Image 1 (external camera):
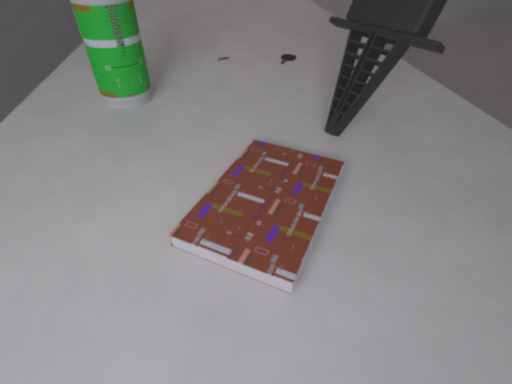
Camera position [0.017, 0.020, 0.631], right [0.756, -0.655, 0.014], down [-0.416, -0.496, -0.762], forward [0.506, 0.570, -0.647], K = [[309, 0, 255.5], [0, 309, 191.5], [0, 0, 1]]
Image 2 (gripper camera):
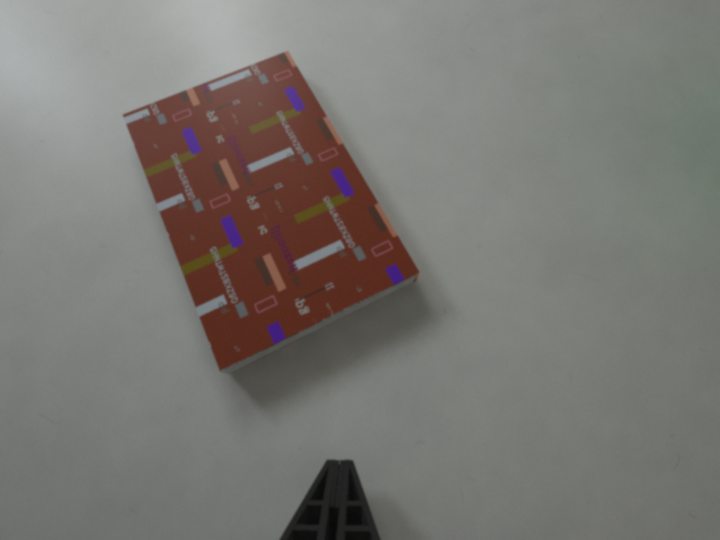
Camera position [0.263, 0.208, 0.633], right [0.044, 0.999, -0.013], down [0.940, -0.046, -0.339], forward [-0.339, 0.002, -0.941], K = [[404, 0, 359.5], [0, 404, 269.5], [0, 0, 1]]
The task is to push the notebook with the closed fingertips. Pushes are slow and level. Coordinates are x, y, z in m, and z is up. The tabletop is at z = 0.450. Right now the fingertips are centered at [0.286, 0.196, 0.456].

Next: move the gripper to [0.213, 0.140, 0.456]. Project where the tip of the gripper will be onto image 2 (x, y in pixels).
[212, 305]

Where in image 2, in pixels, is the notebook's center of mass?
[262, 193]

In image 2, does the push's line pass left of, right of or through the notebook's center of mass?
Left of it

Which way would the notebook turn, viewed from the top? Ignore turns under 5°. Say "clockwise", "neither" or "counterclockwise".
clockwise

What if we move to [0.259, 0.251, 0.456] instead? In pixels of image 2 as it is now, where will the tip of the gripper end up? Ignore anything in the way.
[468, 401]

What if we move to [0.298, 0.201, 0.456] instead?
[351, 514]

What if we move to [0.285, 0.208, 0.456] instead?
[370, 475]
